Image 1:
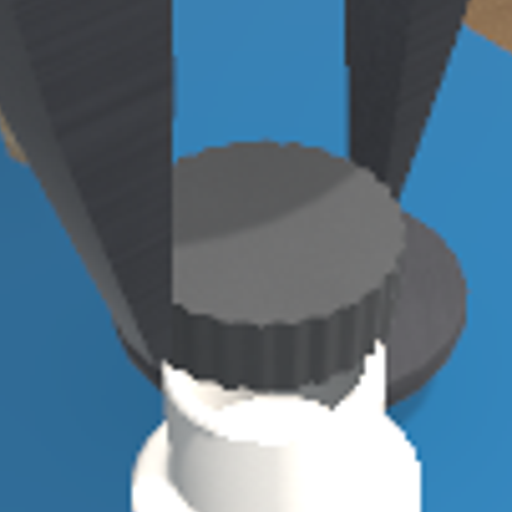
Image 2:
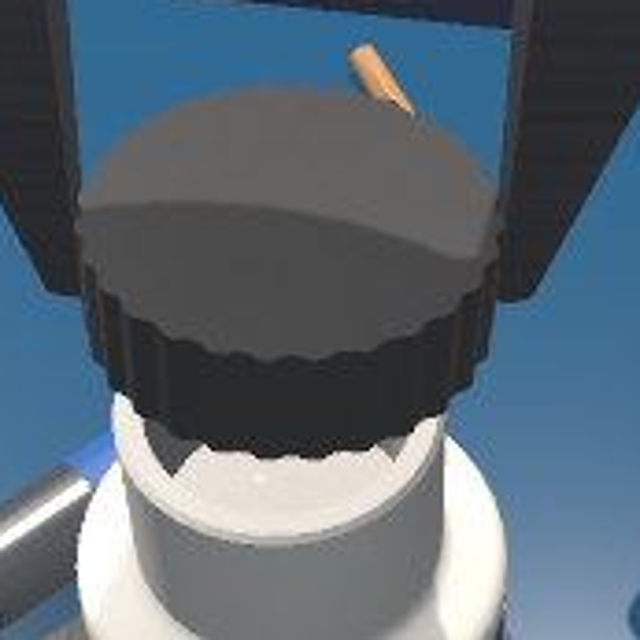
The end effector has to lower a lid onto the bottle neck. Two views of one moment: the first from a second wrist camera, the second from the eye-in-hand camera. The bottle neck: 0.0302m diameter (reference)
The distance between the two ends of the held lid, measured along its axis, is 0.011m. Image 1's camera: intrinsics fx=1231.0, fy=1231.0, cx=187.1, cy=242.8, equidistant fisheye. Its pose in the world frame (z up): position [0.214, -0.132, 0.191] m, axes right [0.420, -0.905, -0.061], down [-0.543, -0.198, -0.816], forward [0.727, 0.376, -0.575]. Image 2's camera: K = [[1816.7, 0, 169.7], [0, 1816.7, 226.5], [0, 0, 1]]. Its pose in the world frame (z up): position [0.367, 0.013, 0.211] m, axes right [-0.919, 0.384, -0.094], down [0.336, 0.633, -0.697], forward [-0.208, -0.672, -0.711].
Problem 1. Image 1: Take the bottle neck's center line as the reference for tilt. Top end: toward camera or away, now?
toward
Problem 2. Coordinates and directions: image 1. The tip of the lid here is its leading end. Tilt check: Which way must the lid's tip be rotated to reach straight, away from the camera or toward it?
The tip must be rotated 6° toward the camera.
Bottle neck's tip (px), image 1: (273, 360)
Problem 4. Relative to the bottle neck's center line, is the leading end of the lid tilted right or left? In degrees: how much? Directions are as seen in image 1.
Left, 1°
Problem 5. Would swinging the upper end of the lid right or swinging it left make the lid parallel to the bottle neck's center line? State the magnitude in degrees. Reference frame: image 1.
Left, 1°
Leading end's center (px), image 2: (287, 308)
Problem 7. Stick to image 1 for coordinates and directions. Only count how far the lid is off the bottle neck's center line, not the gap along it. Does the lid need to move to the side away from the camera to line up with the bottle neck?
Yes
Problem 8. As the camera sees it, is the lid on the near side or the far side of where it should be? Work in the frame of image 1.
the near side
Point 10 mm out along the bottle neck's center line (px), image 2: (271, 329)
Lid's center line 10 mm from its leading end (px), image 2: (287, 219)
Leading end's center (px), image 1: (263, 291)
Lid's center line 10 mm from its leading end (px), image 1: (263, 231)
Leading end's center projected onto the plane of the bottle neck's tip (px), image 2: (294, 401)
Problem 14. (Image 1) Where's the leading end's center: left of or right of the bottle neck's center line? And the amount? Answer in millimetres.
Left, 1.1 mm
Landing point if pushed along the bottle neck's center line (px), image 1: (265, 366)
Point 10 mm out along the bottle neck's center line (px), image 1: (272, 302)
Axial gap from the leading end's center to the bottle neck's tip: 12.6 mm
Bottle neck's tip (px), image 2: (277, 402)
